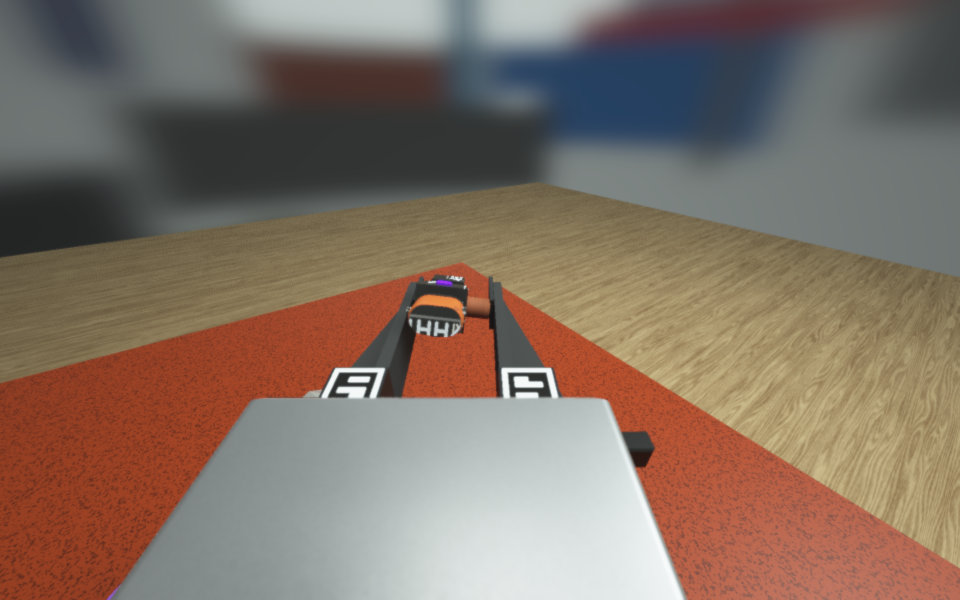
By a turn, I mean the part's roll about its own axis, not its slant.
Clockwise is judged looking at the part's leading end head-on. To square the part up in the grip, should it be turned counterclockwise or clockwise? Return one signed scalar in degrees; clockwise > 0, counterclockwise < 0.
+7
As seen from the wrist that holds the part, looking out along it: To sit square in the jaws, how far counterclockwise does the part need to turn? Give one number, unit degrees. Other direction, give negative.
+7
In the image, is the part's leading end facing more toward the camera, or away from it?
away
